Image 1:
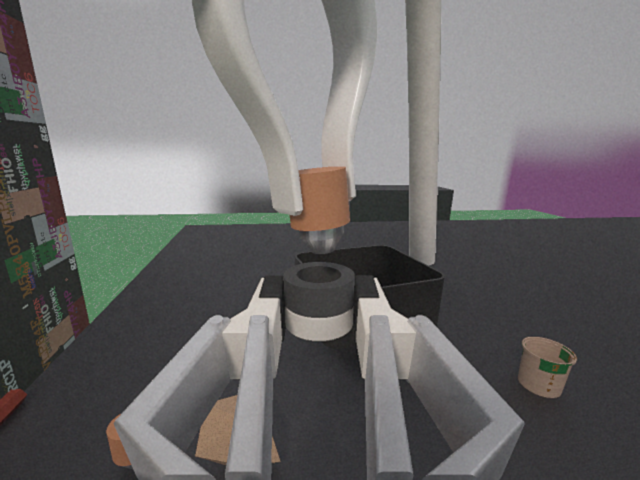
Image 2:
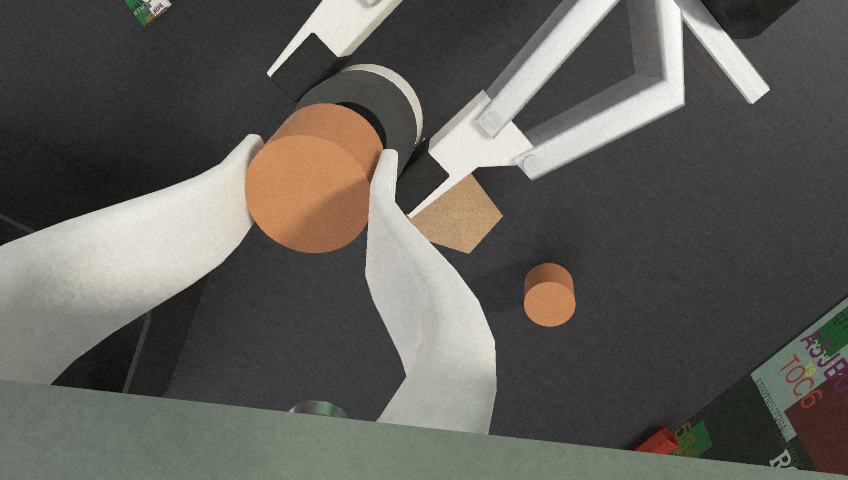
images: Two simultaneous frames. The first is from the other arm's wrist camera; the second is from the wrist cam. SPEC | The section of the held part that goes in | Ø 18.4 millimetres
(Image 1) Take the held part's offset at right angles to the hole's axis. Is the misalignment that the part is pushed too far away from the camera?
No

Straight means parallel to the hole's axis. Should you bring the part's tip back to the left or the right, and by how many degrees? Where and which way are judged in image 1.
The left, 5.9°

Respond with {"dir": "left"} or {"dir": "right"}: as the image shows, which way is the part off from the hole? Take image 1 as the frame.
{"dir": "right"}

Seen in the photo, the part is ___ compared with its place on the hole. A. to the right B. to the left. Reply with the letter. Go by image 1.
A
